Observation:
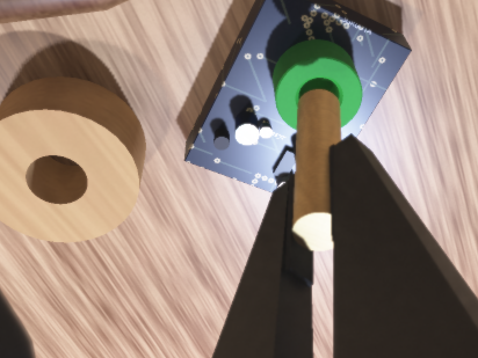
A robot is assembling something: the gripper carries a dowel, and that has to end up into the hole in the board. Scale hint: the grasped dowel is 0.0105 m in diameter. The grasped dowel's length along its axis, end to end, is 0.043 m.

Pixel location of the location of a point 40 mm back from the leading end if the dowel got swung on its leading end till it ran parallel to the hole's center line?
(342, 204)
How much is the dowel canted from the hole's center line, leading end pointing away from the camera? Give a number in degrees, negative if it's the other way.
-5
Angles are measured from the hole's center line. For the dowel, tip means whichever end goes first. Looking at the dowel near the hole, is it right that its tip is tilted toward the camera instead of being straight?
Yes
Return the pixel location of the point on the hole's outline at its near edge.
(314, 79)
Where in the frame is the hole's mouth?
(319, 97)
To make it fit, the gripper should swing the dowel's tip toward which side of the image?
Left
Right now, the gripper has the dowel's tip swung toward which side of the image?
Right
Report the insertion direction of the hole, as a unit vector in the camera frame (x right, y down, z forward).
[-0.11, -0.54, 0.83]
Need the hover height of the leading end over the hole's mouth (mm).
14.1 mm
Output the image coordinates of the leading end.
(318, 107)
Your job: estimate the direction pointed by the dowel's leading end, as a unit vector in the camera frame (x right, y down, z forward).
[0.00, -0.63, 0.77]
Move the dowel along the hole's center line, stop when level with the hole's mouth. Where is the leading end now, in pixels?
(312, 81)
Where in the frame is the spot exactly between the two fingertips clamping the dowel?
(321, 168)
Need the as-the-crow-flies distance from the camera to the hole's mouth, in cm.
18.1 cm
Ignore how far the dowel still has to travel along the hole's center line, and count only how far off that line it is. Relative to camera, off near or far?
Near
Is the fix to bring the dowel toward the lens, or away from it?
Away from the lens, 5.1 mm.
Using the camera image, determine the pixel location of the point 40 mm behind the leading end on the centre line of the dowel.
(319, 221)
